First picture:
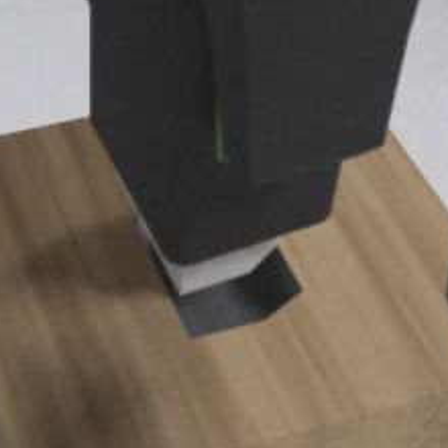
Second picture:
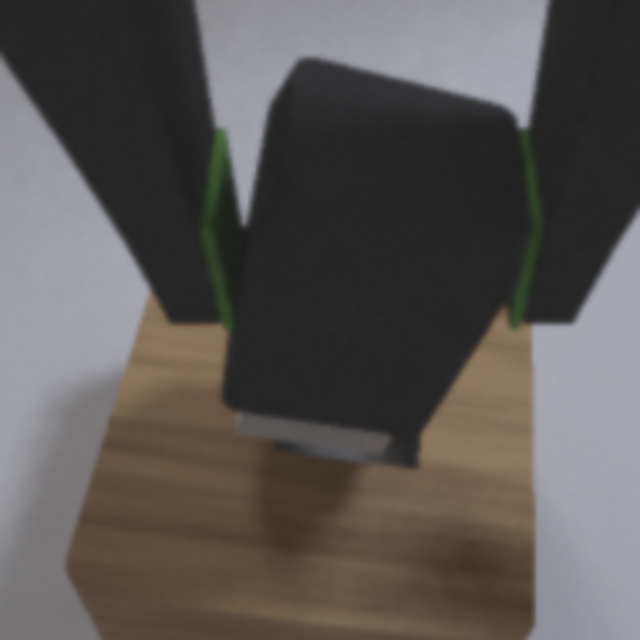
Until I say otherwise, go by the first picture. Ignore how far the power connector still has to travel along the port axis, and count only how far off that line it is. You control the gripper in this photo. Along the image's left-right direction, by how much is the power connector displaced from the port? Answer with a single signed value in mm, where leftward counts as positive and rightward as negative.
+3 mm

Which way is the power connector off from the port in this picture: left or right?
left

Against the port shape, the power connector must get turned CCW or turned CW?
CW

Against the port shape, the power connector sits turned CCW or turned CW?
CCW

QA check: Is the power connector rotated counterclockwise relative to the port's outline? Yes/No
Yes

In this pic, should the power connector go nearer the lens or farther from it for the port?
Nearer

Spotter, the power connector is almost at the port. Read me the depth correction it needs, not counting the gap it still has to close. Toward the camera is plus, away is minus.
+5 mm

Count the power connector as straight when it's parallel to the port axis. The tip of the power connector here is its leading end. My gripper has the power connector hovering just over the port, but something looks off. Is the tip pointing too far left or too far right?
Too far left.

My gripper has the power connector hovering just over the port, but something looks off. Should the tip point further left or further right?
Further right.

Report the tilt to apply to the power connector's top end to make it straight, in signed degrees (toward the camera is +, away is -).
-8°
